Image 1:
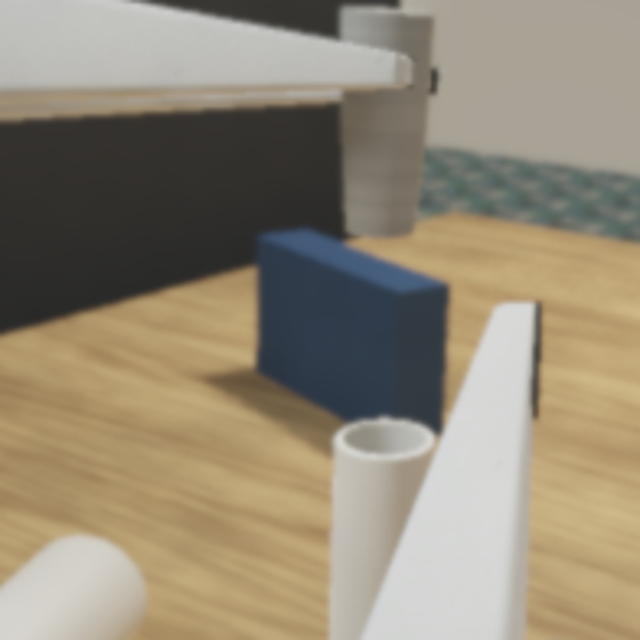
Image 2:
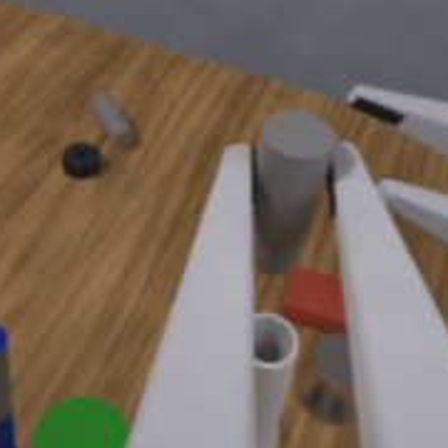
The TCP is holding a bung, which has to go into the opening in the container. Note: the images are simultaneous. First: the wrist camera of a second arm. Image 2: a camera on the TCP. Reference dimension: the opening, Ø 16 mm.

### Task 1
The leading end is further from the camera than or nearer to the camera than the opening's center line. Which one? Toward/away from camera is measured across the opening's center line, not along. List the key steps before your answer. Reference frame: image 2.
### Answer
Image 2: leading end at (272,255), opening at (267,339)
Image 1: leading end at (380,230), opening at (385,438)
Let g be the gap along the axis, d the offset away from image 2's camera, and s the offset to the right in image 2
s ≈ -3.4 mm
In image 2 it looks 19.9 mm out along the axis: 0.6 g + 0.8 d + 0.01 s = 19.9
In image 1 it looks 37.9 mm out along the axis: 0.92 g - 0.18 d - 0.34 s = 37.9
Solving: g = 39.1 mm, d = -4.4 mm
So: Nearer

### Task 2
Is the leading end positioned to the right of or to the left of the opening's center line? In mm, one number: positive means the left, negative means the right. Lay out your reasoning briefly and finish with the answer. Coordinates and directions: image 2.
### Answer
Leading end at (272,255), opening at (267,339)
Gap along the axis ≈ 38.9 mm
Pushed straight in, it lands at (253,348)
Its miss has a component of 11.8 px to the left
Scale that way ≈ 3.52 px/mm
Offset = 11.8 / 3.52 = 3.4 mm
So: 3.4
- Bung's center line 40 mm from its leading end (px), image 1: (388,13)
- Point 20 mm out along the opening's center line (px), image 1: (389,336)
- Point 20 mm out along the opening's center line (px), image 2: (277,293)
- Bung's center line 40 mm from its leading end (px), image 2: (298,135)
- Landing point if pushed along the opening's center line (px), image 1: (373,427)
